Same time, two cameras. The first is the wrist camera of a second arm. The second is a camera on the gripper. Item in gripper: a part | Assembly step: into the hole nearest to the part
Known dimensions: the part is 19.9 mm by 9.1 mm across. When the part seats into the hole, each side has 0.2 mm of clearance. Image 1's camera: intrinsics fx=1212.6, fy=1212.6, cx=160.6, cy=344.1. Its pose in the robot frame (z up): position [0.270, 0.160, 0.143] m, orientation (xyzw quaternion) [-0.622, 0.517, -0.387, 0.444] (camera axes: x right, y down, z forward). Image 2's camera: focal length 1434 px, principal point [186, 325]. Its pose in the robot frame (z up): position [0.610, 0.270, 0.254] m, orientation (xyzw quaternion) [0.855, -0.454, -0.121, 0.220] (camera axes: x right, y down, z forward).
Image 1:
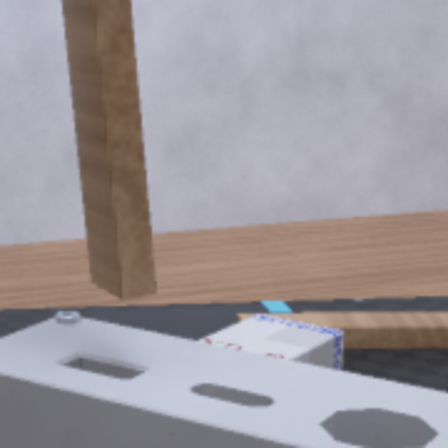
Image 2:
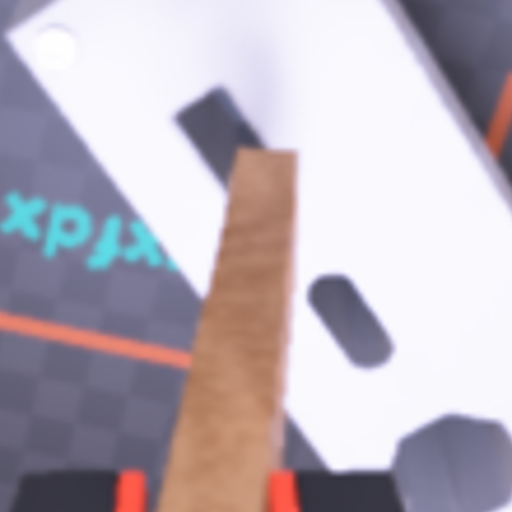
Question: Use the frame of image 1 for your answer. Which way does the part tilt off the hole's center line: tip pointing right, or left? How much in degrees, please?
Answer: 6° right
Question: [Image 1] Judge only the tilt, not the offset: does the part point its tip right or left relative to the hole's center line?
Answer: right
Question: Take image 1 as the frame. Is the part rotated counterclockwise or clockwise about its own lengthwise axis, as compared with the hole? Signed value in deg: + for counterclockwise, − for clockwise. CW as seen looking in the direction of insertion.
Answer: -33
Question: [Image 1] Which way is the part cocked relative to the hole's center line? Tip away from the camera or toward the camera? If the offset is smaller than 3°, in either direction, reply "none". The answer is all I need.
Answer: none
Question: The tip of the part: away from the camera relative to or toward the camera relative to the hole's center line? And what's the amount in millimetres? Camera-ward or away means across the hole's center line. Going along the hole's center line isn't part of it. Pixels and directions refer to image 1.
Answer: 1 mm away
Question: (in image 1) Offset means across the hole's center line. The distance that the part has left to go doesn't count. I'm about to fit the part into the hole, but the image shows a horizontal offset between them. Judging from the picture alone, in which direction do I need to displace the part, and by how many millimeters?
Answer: Left, 5 mm.
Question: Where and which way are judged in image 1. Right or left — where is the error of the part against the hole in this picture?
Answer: Right
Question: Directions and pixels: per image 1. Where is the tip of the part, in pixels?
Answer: [123, 288]
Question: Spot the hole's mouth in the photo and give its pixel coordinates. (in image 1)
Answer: [102, 365]
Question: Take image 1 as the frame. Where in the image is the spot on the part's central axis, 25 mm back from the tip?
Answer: [113, 185]
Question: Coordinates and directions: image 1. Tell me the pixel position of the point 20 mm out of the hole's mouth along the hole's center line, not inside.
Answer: [103, 286]
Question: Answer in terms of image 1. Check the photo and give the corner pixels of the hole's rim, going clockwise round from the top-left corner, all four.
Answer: [57, 363], [79, 353], [148, 368], [126, 379]
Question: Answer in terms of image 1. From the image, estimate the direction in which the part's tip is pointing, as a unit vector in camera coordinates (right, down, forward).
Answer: [0.08, 0.95, 0.31]
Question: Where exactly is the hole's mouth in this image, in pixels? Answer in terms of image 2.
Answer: [232, 153]
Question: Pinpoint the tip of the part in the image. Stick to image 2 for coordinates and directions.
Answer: [268, 213]
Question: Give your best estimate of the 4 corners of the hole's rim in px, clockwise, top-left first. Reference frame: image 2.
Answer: [170, 118], [222, 85], [292, 188], [242, 218]
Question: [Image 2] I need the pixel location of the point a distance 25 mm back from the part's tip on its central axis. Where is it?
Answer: [257, 287]
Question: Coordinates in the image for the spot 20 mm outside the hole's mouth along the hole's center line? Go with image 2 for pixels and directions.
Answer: [235, 207]
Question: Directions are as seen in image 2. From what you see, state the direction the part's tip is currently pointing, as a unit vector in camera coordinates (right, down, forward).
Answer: [0.11, -0.45, 0.89]
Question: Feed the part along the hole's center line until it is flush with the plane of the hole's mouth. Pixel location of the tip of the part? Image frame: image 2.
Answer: [262, 161]
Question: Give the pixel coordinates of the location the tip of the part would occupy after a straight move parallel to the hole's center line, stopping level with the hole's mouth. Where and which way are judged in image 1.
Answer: [122, 365]
